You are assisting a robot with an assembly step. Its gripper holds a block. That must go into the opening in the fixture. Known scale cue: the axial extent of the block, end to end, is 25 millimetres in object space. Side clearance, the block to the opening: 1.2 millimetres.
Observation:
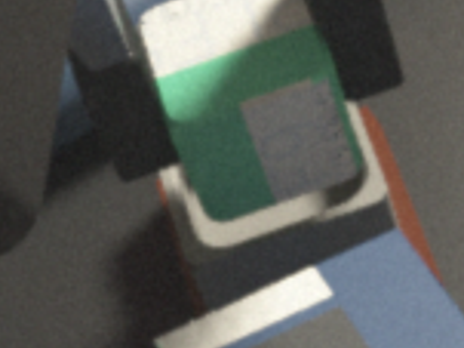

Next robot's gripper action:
Move the block 1.5 mm left and 6.1 mm to the far side. Then slide it straight in.
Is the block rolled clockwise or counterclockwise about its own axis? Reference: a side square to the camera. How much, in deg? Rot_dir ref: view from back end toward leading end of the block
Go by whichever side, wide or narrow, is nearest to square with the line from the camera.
Clockwise, 1°
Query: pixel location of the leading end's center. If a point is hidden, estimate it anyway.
(269, 143)
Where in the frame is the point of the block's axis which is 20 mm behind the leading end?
(239, 62)
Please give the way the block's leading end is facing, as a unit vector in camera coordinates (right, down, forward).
[0.14, 0.63, 0.76]
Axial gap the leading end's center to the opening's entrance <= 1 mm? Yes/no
No
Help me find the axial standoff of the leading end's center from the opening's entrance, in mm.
9.4 mm
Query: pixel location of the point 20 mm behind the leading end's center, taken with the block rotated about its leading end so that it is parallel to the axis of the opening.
(238, 61)
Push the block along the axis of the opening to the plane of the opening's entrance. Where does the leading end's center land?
(282, 180)
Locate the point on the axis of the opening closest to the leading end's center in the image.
(250, 120)
